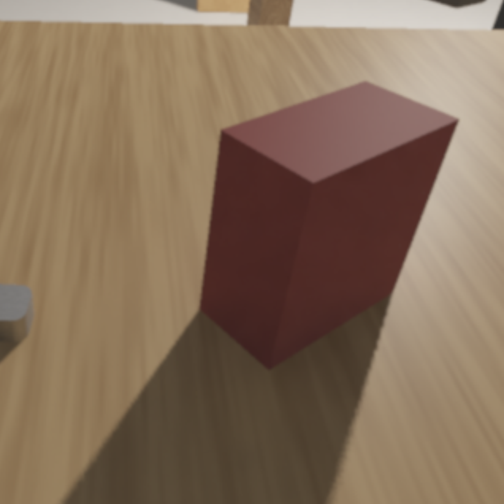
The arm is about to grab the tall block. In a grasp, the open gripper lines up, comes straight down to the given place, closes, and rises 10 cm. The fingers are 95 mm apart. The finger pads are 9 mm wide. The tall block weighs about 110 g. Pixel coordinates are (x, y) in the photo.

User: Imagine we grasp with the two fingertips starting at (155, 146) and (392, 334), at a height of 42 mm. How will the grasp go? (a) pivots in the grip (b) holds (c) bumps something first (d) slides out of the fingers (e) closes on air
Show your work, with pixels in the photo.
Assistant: Way in: clear.
The fingers overlap it by 22 mm from their tips.
Width at the pads: 30 mm
Once gripped, the pads press on it head-on.
Weight: about 110 g
Center of mass: (318, 222), 28 mm horizontally from the middle of where it's gripped
The pads can hold that.
Answer: b
